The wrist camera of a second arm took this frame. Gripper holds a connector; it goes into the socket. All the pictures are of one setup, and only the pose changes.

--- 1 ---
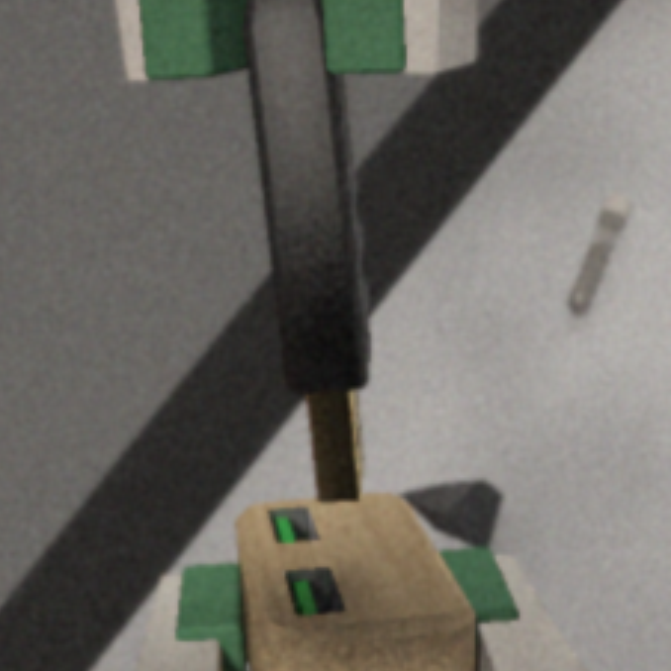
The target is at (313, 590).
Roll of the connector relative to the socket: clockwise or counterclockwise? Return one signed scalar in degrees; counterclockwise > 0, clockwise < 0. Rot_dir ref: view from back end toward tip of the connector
-11

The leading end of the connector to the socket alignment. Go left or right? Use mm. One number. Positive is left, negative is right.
3.5

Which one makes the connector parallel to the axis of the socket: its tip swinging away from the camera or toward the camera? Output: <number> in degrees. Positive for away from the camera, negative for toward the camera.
-4

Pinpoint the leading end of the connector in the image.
(341, 481)

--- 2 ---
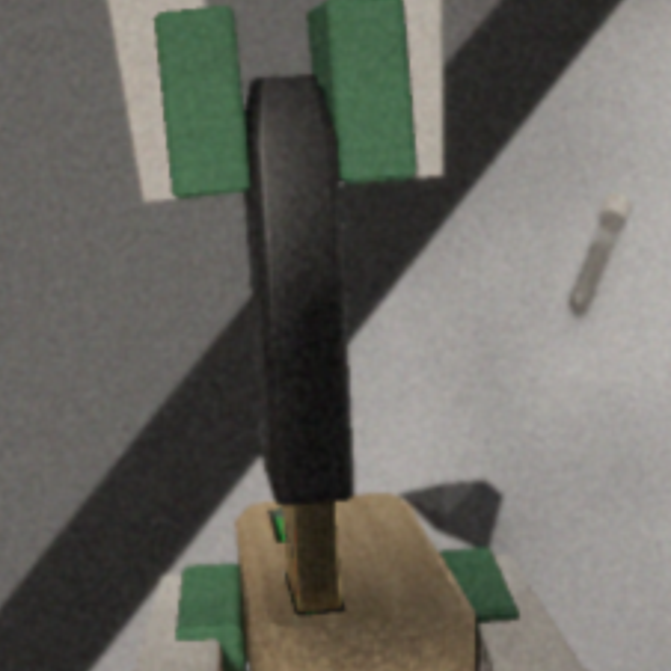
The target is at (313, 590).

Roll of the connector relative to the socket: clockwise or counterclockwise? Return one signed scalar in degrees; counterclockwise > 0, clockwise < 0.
0

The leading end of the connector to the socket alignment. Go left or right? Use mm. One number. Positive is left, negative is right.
-0.1

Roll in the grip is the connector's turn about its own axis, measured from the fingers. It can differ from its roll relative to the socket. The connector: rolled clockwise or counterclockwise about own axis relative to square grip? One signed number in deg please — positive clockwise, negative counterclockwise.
0

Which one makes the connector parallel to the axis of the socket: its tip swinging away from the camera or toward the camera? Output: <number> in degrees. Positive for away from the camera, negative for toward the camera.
0

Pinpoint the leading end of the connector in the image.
(312, 589)

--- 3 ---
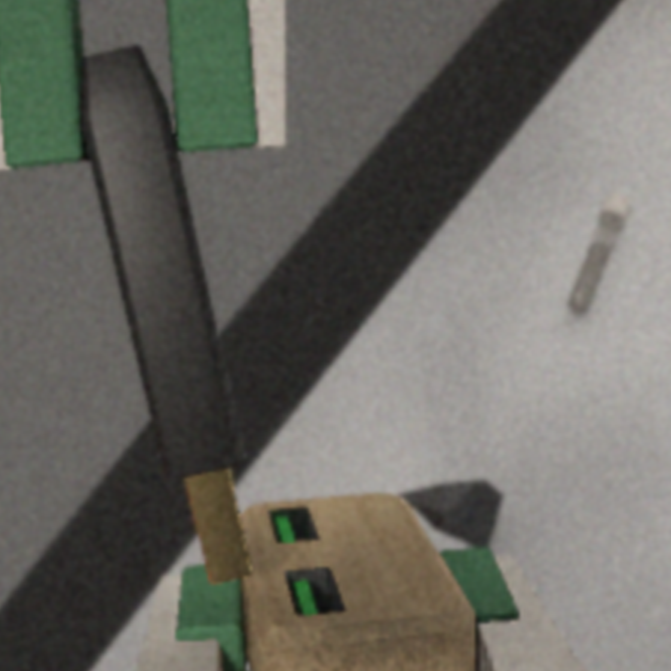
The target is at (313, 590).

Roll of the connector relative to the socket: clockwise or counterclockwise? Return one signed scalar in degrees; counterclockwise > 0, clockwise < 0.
0

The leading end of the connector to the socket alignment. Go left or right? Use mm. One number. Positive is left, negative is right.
-8.8

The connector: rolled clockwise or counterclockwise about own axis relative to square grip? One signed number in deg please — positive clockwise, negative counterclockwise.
0

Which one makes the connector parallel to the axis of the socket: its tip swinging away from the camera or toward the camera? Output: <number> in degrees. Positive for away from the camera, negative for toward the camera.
0

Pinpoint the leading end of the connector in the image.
(228, 560)

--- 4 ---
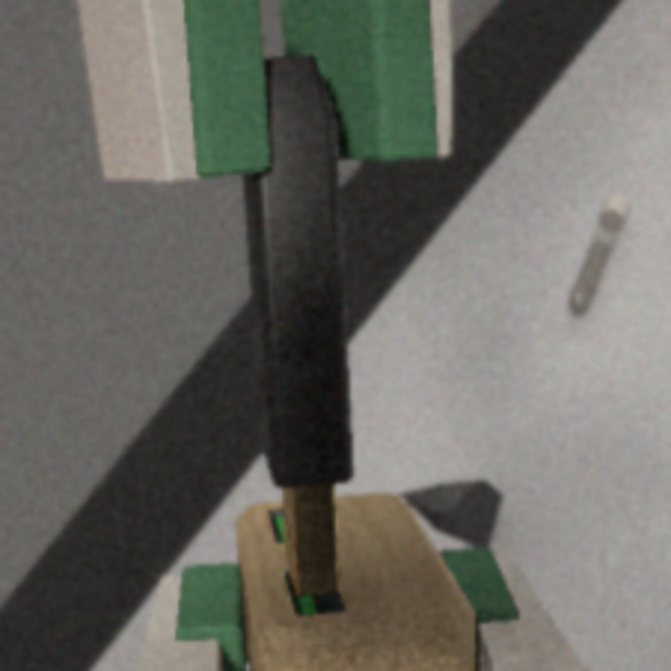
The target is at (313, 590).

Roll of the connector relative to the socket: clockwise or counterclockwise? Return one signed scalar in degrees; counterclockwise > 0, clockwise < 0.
0

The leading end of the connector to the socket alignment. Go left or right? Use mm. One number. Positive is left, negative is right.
-0.1

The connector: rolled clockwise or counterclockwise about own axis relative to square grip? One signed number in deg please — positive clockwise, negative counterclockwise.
28

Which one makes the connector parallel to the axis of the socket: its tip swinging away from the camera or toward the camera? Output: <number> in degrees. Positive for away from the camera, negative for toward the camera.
0

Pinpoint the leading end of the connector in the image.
(311, 573)

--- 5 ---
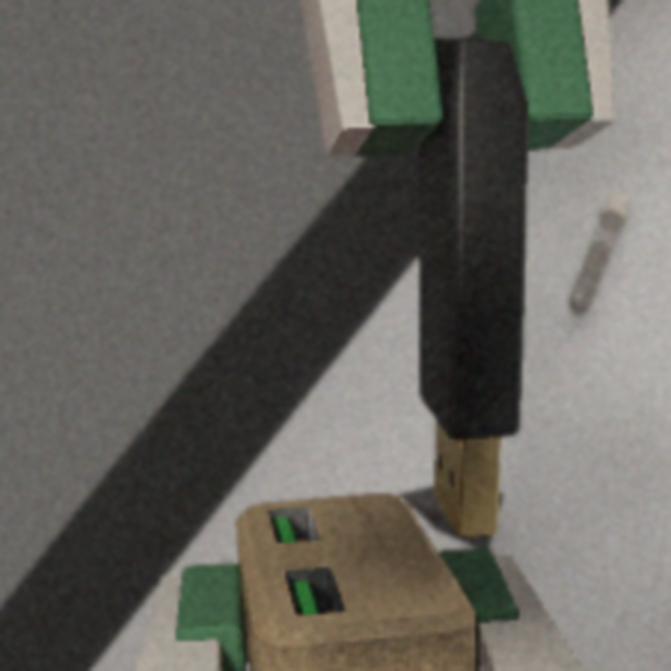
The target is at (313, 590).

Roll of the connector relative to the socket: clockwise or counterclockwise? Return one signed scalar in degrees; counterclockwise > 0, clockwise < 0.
2

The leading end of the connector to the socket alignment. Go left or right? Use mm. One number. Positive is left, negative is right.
16.9

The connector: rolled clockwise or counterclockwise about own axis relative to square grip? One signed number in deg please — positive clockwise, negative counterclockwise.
-2

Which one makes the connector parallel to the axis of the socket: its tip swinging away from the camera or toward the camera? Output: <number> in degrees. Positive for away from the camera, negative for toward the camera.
-5

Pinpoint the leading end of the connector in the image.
(464, 515)

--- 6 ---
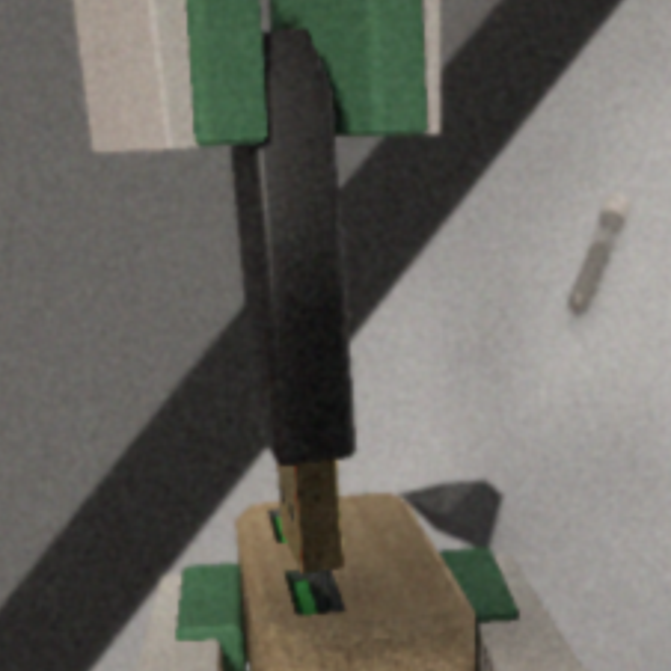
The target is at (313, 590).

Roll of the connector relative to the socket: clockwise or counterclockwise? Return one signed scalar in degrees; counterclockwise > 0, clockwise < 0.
4

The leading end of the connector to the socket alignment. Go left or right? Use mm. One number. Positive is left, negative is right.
0.0

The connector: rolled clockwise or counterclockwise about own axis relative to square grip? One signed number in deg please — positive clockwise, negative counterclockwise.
28

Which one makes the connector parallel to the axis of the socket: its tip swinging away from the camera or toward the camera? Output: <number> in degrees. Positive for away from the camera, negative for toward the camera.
-1

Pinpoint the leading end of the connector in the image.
(312, 551)

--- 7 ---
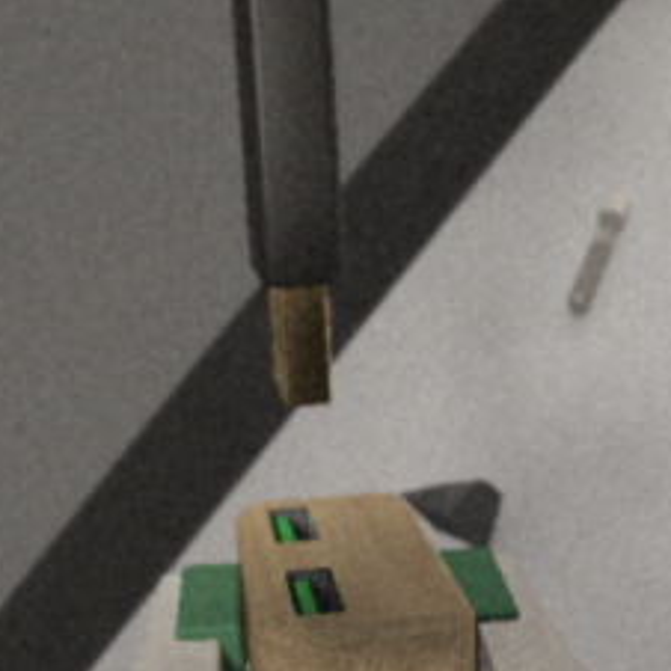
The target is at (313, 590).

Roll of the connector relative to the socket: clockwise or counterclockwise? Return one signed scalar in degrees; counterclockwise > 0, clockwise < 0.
0

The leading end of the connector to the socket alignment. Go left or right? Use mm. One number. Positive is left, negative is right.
0.0

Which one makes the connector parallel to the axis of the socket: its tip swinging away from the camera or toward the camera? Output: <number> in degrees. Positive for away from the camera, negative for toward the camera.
0

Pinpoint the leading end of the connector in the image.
(303, 392)

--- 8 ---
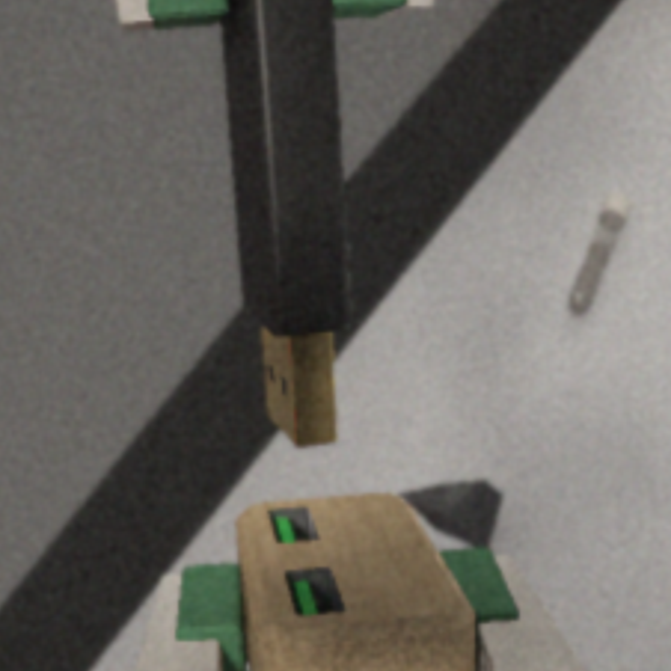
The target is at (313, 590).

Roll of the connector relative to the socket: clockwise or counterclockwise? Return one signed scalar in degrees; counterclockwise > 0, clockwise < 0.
8

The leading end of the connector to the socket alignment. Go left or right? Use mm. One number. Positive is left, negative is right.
-0.3

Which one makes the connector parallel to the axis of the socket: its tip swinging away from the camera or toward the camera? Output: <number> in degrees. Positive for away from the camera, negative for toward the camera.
-3

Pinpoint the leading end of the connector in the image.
(302, 429)
